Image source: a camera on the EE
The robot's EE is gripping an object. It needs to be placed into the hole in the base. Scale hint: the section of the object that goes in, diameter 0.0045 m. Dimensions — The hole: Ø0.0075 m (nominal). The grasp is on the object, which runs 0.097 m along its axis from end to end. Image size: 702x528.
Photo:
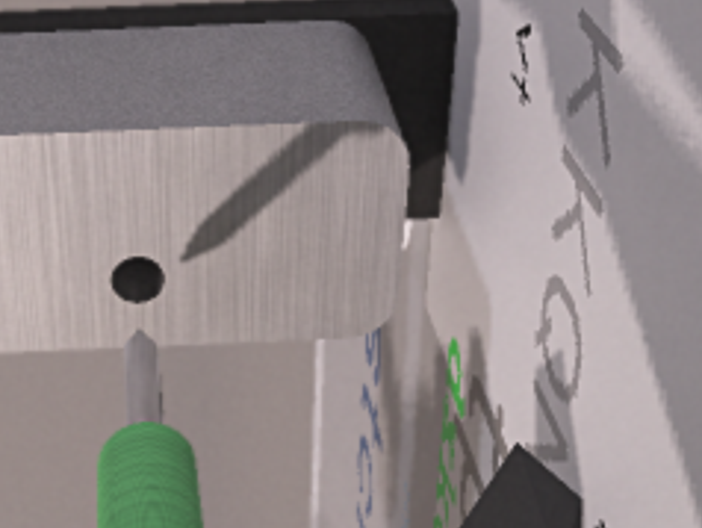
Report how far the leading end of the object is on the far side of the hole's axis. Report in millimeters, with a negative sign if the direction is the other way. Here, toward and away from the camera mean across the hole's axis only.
2

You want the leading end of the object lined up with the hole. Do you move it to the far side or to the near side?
Near side

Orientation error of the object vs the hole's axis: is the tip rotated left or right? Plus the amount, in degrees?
0 degrees

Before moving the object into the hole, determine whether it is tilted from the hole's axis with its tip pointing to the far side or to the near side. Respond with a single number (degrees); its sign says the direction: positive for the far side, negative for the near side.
9

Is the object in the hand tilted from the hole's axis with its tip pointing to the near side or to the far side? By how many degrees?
9 degrees to the far side

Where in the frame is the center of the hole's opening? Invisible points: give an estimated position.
(137, 280)

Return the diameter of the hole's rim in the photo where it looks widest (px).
54

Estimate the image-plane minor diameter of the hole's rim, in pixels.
46

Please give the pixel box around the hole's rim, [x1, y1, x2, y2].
[111, 256, 164, 303]

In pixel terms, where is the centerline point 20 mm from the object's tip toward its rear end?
(143, 395)

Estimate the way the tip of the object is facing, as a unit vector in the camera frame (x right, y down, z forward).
[-0.02, -0.46, 0.89]

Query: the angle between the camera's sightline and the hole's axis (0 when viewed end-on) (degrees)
31

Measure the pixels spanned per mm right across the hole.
7.2

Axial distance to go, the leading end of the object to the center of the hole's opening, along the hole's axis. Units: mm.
10 mm

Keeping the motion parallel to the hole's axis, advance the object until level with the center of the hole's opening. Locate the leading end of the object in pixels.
(137, 290)
